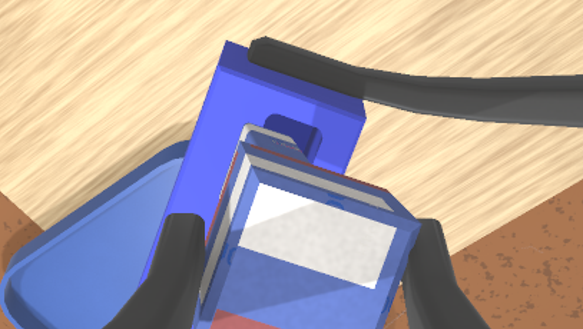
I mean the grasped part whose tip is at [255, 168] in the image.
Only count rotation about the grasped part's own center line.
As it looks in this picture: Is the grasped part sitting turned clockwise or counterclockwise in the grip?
Clockwise
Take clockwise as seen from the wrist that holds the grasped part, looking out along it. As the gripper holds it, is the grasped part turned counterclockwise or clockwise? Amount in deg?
Clockwise, 18°
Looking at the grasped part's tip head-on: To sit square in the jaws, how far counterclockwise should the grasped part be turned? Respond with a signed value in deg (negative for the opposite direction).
-18
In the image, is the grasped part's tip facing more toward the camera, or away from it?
Away
